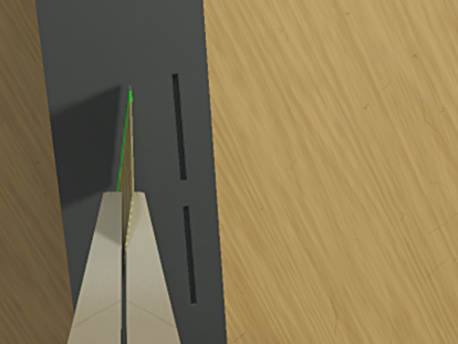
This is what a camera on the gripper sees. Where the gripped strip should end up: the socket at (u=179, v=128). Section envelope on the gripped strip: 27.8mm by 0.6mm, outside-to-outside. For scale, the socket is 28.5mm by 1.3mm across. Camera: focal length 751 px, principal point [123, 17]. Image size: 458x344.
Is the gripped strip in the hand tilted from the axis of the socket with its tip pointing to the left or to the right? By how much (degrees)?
2° right

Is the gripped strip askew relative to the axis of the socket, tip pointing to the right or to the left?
right

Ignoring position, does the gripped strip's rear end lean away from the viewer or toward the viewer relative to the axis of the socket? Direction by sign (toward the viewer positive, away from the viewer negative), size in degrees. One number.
-1

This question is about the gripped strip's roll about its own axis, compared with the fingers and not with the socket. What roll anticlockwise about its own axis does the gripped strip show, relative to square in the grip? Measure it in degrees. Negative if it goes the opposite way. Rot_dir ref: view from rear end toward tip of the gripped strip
-7

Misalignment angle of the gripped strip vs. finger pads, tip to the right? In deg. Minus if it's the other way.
0
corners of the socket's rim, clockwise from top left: [172, 74], [177, 74], [185, 180], [180, 181]

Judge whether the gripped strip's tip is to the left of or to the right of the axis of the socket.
left

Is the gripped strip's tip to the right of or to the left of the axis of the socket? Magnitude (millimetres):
14.0 mm left
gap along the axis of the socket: 2.7 mm
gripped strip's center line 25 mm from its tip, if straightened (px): [127, 183]
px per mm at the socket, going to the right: 4.0

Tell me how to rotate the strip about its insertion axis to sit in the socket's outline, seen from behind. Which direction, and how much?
Counterclockwise, 12 degrees

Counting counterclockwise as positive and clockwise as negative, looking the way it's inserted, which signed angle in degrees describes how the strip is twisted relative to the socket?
-12°
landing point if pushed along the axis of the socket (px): [123, 134]
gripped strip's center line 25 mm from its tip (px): [123, 185]
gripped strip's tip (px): [123, 138]
